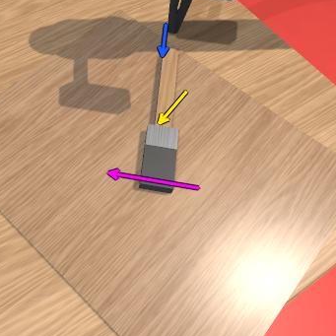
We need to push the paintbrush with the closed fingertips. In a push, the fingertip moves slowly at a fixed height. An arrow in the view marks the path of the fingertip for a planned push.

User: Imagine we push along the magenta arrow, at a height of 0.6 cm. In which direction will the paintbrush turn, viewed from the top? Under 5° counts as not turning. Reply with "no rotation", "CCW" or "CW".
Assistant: CW
